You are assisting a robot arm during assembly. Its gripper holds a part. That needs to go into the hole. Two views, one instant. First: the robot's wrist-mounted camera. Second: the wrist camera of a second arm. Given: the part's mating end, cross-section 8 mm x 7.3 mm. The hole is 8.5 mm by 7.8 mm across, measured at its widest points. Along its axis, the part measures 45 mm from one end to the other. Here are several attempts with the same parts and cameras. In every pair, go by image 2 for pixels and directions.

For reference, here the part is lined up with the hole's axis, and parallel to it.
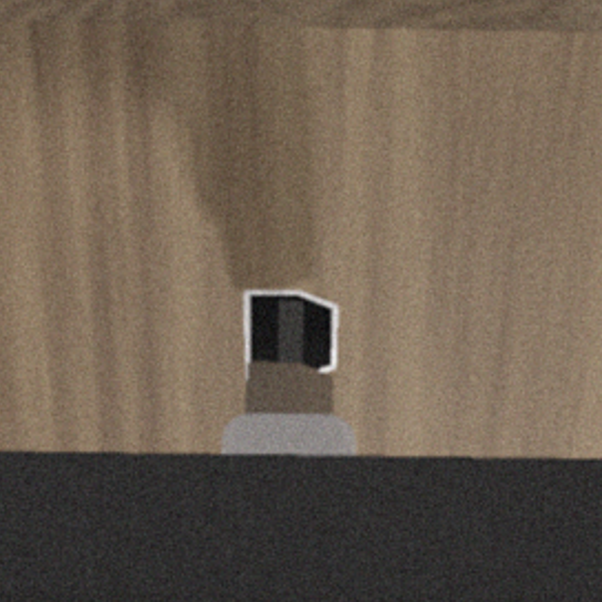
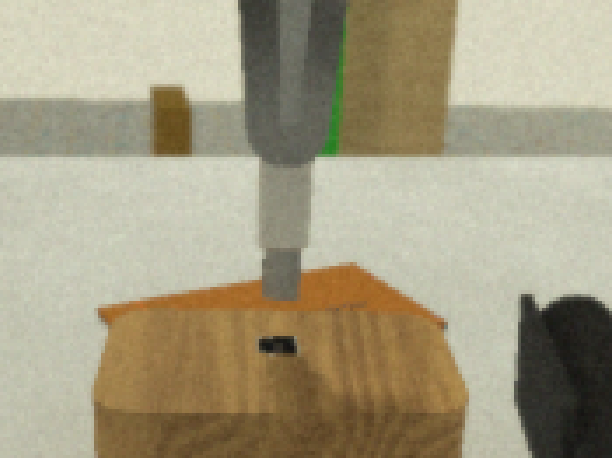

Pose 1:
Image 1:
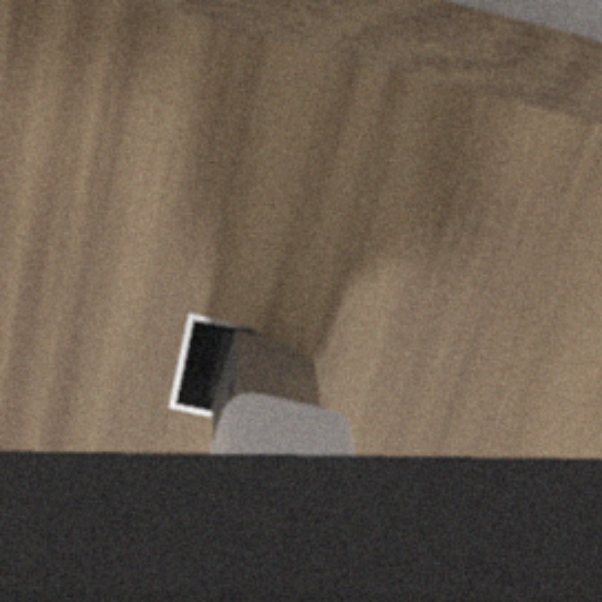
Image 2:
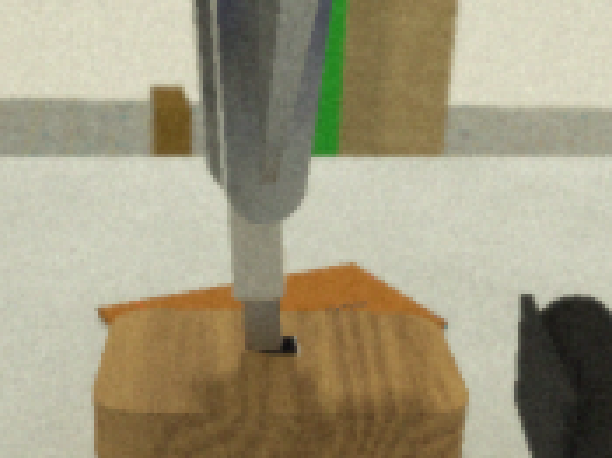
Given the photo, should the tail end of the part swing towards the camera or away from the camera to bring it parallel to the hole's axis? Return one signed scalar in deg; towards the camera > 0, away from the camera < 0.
+3
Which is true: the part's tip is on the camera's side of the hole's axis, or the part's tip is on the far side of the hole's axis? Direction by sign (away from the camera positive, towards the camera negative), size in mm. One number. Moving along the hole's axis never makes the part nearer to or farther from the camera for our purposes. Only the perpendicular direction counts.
-0.7
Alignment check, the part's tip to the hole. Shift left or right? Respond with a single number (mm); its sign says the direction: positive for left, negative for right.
-3.1
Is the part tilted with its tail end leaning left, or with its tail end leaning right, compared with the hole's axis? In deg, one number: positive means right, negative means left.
-5
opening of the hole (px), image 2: (278, 345)
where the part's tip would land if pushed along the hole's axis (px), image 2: (263, 346)

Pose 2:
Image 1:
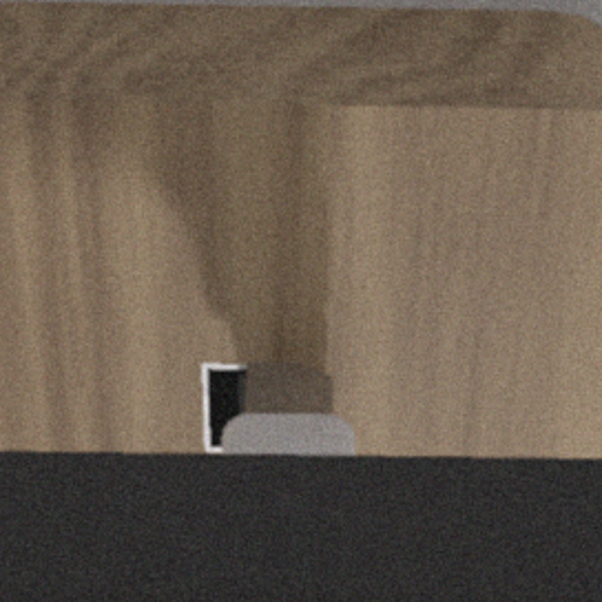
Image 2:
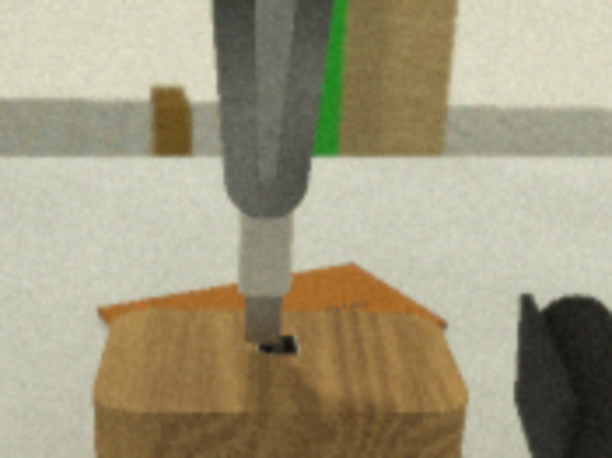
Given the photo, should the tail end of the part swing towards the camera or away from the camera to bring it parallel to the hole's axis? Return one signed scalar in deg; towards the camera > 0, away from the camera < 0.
-2
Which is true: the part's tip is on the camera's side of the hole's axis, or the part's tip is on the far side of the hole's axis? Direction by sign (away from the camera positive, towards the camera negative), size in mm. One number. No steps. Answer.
-3.2
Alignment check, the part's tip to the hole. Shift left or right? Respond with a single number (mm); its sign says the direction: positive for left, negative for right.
-3.4
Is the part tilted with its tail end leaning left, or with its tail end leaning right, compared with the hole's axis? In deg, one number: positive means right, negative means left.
0
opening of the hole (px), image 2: (278, 345)
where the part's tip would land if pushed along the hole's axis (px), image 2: (261, 351)

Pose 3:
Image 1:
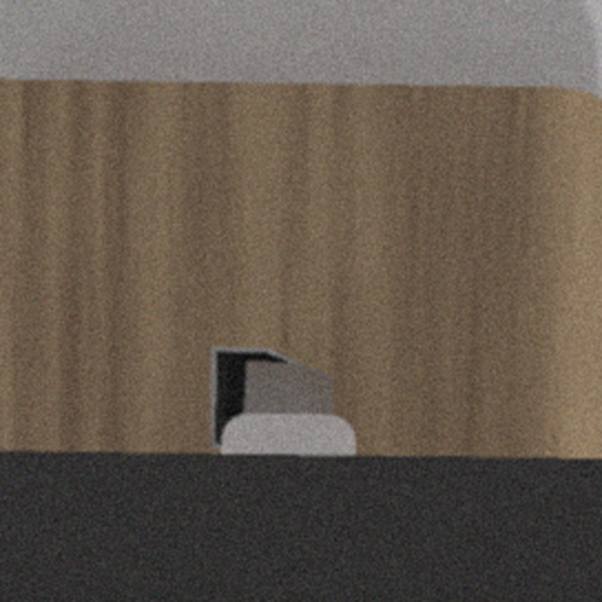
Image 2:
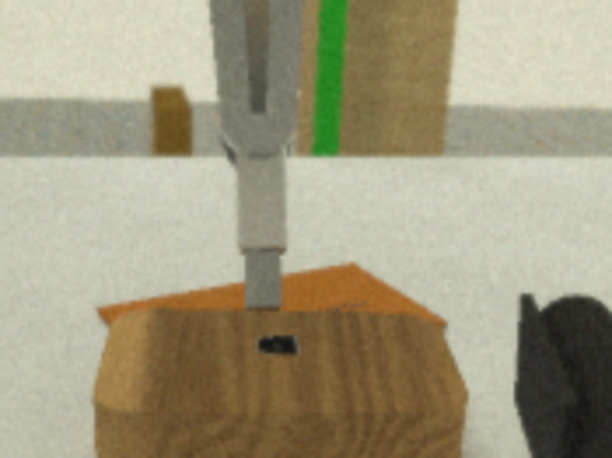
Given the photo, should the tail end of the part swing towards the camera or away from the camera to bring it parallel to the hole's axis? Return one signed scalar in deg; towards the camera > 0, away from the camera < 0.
+30
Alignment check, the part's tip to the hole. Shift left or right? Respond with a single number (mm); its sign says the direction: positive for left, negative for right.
-3.4
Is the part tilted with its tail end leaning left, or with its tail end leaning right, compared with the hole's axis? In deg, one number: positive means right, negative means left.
-3
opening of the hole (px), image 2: (278, 345)
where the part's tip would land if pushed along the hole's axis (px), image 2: (262, 344)
